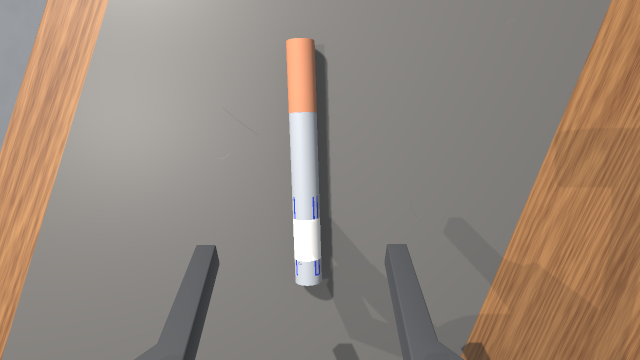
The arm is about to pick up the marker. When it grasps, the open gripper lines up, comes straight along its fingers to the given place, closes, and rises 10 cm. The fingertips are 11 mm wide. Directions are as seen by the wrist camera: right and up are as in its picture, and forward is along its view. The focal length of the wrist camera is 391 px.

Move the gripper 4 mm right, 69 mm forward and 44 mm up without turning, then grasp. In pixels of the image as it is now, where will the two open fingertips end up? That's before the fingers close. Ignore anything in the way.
(256, 155) and (372, 155)

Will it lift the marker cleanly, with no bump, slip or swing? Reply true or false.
true
